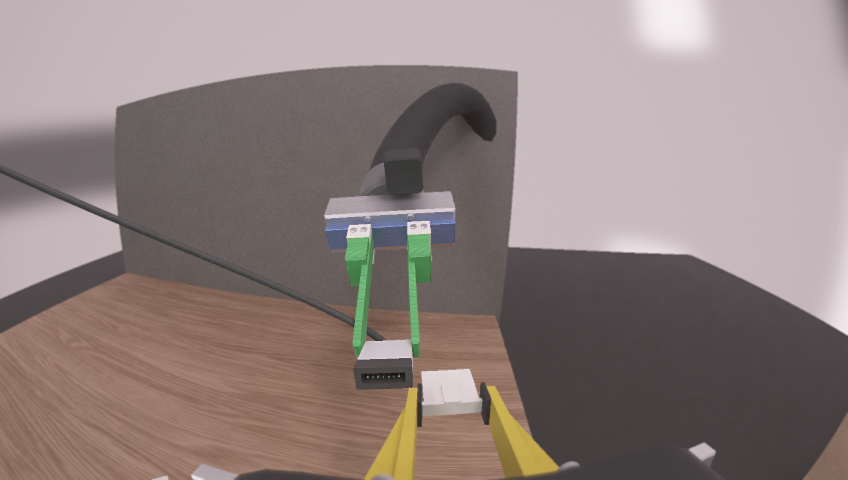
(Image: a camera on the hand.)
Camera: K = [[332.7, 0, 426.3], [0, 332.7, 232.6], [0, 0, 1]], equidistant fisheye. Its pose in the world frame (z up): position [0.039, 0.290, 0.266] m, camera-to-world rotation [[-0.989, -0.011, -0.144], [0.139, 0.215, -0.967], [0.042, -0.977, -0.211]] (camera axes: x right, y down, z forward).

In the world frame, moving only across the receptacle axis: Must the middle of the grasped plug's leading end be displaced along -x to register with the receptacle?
No
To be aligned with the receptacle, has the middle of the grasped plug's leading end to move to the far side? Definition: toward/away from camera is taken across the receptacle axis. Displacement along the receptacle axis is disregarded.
Yes
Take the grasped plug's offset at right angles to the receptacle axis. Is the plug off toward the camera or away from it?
toward
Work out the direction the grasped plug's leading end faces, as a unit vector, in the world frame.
[-0.09, -0.99, -0.06]
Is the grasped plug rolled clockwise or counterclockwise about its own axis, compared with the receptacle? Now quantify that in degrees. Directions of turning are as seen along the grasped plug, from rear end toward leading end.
2° clockwise
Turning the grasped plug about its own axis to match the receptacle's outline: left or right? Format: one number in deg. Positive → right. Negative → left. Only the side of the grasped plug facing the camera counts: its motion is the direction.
-2
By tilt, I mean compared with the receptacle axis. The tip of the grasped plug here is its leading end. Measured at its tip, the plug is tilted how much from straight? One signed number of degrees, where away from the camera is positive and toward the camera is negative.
-10°
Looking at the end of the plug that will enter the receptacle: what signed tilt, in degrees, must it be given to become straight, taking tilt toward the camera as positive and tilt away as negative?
-10°
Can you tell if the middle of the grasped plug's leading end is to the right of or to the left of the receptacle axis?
Right
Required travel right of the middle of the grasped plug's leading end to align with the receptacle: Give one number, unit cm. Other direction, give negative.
-2.79
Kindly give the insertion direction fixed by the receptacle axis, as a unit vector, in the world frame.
[-0.10, -0.97, -0.23]
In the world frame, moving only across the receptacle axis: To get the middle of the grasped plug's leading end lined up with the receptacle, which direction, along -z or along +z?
-z
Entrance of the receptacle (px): [383, 378]
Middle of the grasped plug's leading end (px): [445, 374]
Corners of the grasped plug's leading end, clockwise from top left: [421, 371], [469, 368], [468, 377], [421, 380]
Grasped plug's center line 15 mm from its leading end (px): [449, 395]
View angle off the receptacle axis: 25°
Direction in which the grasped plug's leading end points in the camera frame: [-0.06, -0.16, 0.99]
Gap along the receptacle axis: 1.23 cm
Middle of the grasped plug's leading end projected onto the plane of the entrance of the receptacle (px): [443, 364]
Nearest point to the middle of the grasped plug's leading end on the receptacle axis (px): [380, 389]
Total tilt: 10°
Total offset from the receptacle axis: 2.88 cm
